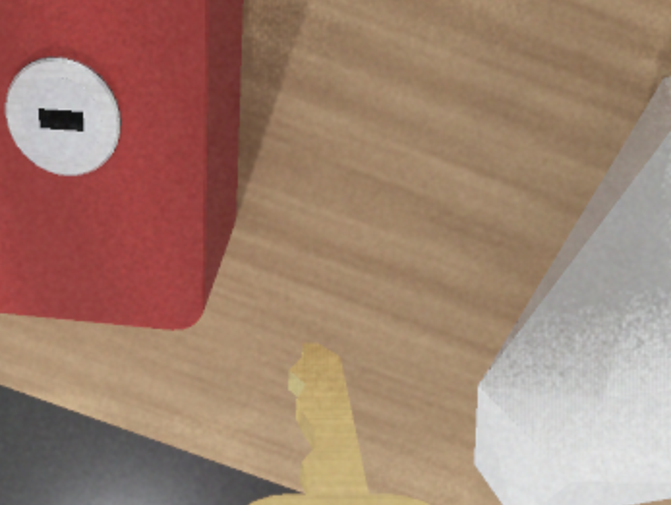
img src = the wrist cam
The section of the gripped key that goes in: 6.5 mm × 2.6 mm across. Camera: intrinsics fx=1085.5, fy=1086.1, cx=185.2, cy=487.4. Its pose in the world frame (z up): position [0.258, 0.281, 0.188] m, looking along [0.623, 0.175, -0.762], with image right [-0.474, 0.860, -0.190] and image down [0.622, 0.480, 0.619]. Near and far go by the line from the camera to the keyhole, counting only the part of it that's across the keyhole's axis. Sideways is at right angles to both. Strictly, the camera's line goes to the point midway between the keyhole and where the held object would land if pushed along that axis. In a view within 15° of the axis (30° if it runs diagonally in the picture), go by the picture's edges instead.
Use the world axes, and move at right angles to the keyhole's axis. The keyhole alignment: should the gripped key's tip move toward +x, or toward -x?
+x

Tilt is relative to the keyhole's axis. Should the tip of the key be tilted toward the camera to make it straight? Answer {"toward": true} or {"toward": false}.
{"toward": true}

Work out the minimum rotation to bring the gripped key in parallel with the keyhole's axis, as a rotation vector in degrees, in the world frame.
[10, 5, 0]

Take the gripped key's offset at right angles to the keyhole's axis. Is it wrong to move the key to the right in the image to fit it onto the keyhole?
Yes

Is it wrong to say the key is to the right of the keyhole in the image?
No

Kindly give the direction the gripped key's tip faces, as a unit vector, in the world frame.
[0.09, -0.17, -0.98]
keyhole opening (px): (61, 119)
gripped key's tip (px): (310, 352)
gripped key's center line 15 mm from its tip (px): (322, 424)
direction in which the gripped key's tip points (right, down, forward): [0.00, -0.63, 0.78]

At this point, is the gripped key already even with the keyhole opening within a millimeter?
no
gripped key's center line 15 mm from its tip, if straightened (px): (296, 423)
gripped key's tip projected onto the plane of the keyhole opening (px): (336, 217)
